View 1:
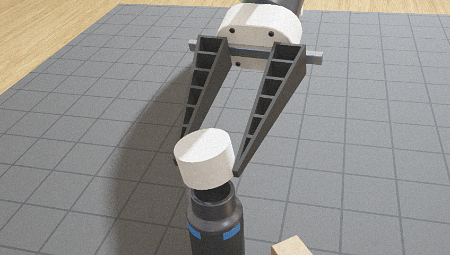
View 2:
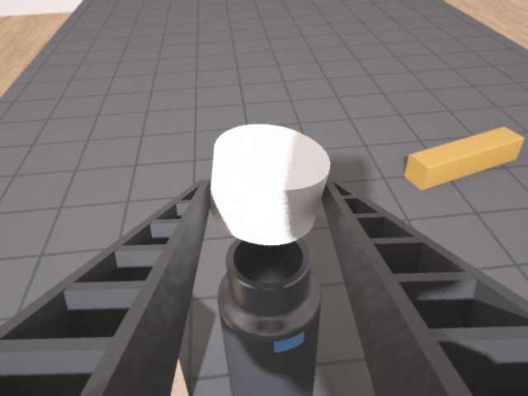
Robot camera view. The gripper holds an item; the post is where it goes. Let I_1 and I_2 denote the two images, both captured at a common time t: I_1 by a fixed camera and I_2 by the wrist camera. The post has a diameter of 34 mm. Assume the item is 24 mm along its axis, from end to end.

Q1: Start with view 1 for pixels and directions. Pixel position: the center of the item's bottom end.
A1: [209, 171]
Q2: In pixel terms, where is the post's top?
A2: [212, 189]
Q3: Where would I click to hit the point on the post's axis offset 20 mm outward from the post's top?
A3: [210, 169]
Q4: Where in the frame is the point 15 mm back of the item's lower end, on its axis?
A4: [204, 154]
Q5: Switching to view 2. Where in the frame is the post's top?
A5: [268, 256]
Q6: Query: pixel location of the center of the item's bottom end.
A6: [262, 207]
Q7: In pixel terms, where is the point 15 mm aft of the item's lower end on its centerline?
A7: [268, 175]
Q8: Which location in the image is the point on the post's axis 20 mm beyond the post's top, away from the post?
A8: [266, 218]
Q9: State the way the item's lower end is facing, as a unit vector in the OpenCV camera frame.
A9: [-0.14, 0.77, 0.62]
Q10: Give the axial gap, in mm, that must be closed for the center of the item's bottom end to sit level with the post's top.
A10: 21.7 mm
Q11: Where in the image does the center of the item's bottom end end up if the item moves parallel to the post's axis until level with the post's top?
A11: [264, 248]
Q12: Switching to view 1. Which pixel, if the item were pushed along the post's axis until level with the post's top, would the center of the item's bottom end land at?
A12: [212, 193]
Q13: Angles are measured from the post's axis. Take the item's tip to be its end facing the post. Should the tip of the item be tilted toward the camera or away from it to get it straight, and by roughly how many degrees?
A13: Away from the camera, 4°
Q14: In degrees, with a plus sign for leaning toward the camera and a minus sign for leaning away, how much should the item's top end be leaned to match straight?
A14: +4°
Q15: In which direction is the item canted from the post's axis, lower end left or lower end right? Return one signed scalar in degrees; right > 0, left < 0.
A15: 9
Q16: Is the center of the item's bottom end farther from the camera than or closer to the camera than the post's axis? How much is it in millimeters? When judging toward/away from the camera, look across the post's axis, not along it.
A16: 4.4 mm closer
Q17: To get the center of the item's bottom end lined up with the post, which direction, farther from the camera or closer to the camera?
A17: Farther
